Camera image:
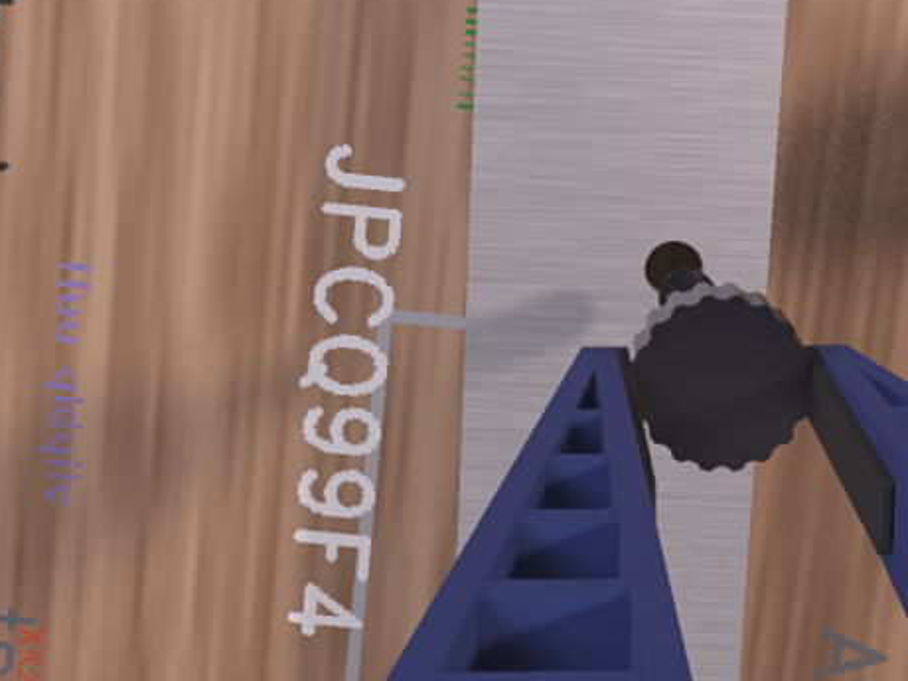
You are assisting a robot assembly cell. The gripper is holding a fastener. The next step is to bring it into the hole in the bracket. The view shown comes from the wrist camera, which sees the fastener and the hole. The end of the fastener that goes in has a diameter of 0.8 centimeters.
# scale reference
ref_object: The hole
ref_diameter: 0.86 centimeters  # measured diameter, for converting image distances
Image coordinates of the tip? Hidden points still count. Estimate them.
[687, 295]
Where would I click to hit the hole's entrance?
[673, 269]
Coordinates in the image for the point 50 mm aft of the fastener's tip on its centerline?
[722, 383]
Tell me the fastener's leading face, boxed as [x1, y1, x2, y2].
[658, 267, 715, 323]
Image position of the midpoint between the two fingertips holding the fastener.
[713, 374]
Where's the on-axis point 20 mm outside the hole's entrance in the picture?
[686, 307]
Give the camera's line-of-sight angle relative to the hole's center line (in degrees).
15°
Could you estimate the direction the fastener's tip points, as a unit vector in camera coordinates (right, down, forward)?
[0.01, -0.10, 1.00]
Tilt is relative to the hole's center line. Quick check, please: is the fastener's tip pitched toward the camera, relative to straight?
No
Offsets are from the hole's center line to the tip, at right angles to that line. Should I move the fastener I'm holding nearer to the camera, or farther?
I should move it farther.
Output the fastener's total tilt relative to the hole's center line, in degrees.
5°
